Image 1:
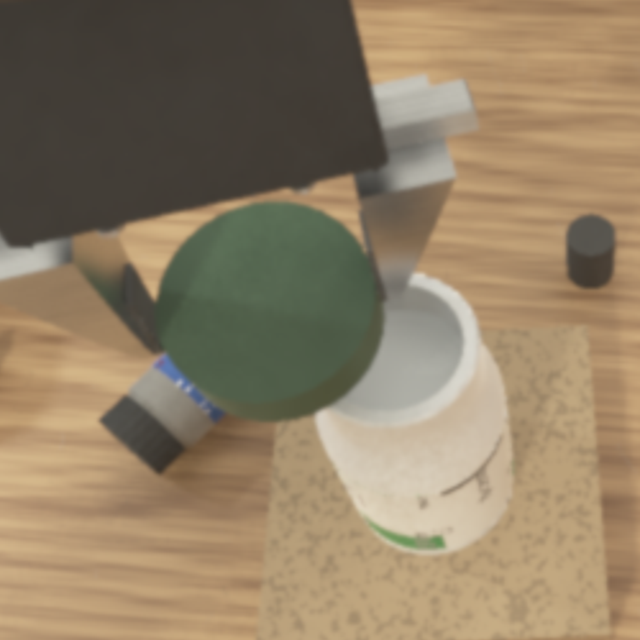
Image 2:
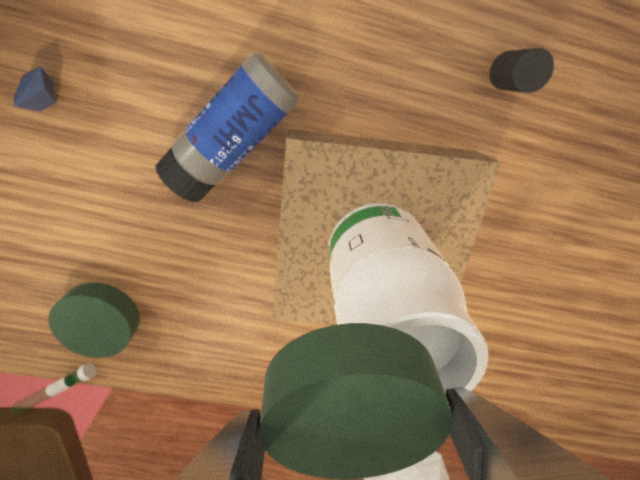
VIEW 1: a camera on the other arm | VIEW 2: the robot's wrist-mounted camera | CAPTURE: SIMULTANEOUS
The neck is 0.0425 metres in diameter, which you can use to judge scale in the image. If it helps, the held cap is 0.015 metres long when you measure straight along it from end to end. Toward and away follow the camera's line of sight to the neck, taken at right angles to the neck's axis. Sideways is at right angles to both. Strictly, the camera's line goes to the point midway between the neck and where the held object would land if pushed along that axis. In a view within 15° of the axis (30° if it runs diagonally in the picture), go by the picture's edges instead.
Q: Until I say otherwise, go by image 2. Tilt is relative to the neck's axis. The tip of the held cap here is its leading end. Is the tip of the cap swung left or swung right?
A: It's swung right.
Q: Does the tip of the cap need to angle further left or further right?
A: Further left
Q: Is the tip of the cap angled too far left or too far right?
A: Too far right
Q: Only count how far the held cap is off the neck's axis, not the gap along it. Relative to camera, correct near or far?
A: Far
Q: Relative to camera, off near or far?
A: Near
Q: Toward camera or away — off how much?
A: 11 mm toward the camera.
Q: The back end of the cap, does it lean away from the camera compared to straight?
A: Yes
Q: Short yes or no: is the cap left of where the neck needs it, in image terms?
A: Yes
